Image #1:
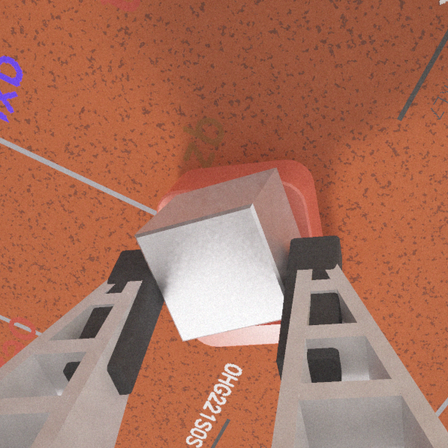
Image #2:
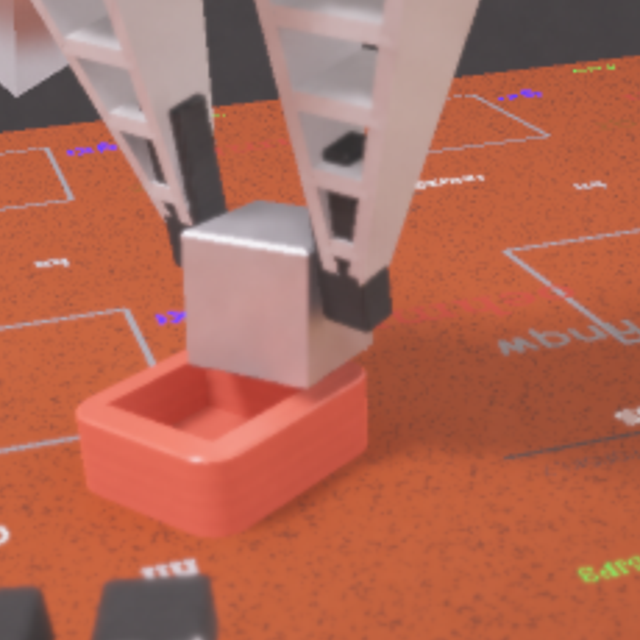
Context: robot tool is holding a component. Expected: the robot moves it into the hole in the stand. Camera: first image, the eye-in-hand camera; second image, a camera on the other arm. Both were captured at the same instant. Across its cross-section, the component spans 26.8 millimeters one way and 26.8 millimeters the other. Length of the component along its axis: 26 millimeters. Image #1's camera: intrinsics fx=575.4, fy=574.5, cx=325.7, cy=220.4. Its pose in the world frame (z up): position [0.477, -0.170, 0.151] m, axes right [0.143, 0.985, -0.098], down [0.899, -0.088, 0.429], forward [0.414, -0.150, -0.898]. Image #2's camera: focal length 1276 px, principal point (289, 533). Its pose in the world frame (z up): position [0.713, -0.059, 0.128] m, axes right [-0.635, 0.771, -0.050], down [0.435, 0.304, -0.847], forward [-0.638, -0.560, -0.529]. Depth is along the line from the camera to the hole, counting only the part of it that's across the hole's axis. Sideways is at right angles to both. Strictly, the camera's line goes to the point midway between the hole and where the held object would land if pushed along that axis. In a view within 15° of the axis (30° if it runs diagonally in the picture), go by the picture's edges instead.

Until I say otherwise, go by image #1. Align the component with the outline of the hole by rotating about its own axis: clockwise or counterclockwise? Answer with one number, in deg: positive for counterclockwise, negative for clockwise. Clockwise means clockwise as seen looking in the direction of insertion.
-9.6
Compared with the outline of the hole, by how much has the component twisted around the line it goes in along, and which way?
Anticlockwise, 9.6°.
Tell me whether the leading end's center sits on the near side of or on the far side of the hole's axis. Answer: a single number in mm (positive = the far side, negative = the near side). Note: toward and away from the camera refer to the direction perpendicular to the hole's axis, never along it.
-16.9
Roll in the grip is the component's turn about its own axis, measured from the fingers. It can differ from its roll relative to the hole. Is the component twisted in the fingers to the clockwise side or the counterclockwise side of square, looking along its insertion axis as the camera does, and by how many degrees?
the counterclockwise side, 11.7 degrees
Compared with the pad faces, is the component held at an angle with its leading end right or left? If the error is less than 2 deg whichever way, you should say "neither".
Right
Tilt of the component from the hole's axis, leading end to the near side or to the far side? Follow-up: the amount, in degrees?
3.1 deg to the far side
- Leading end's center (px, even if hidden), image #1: (244, 229)
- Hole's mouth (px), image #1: (245, 283)
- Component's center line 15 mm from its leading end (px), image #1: (229, 254)
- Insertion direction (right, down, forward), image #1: [0.10, -0.43, 0.90]
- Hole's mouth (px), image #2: (207, 395)
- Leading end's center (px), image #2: (281, 355)
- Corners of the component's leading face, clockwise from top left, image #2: (192, 365), (259, 325), (368, 346), (306, 389)
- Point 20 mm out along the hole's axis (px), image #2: (198, 297)
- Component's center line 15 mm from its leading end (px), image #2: (280, 282)
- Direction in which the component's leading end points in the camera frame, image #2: [0.01, 0.87, 0.48]
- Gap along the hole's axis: 2.8 mm
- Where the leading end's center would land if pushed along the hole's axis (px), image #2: (282, 368)
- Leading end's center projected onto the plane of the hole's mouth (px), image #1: (247, 224)
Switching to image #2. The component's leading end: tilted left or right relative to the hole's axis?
Left
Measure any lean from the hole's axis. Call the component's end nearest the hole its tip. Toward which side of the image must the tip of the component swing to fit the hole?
Right
